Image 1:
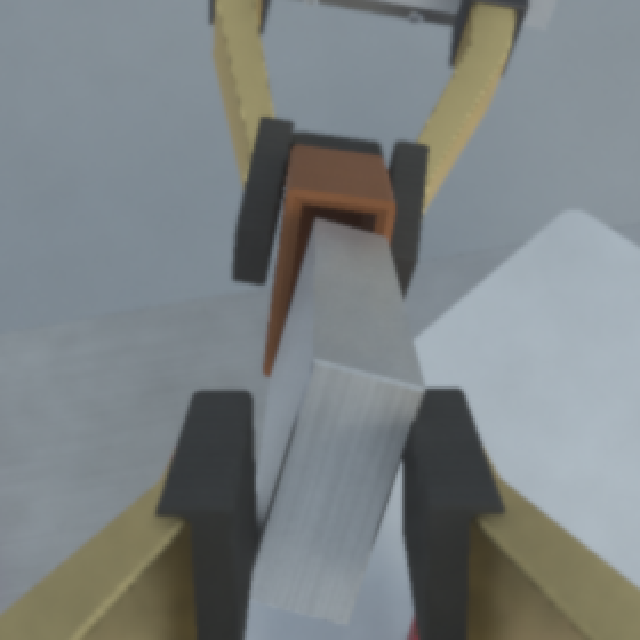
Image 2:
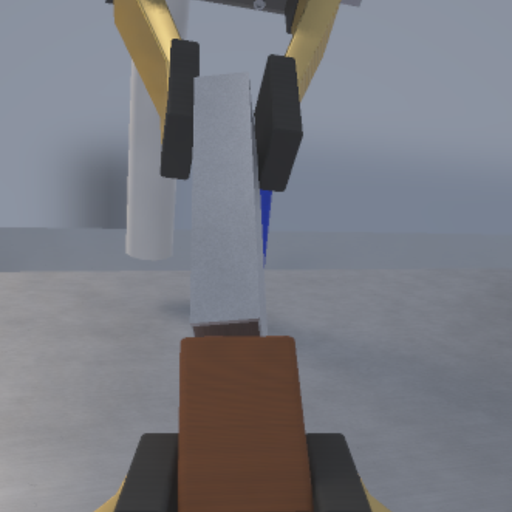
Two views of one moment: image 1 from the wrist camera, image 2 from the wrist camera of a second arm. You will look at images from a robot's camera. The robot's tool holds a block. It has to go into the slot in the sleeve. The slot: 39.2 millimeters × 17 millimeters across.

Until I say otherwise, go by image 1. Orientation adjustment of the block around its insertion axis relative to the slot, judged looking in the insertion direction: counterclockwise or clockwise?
counterclockwise
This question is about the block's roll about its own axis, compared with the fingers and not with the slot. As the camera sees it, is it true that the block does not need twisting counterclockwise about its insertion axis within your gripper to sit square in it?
No
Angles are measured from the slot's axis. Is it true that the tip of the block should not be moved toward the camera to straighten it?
No
